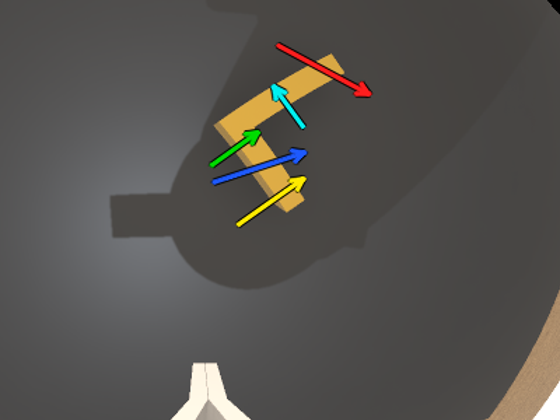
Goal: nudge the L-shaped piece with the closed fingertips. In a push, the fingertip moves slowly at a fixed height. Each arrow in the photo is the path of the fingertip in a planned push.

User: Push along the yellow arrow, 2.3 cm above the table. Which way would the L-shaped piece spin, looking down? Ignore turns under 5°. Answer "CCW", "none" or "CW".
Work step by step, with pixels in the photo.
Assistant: The push goes from (238, 224) to (303, 178).
In the photo, it goes mostly right.
The center of mass is at (272, 123).
The push's line passes below the center of mass.
Pushing right, below the center of mass, turns it counterclockwise.
Answer: CCW
